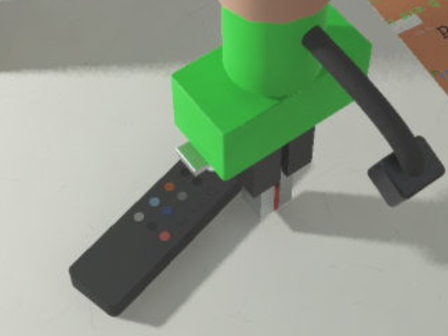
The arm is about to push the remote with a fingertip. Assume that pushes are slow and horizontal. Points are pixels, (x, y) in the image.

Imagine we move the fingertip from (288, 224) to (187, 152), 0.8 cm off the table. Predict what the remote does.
It slides, and turns counterclockwise by about 35° (seen from above).
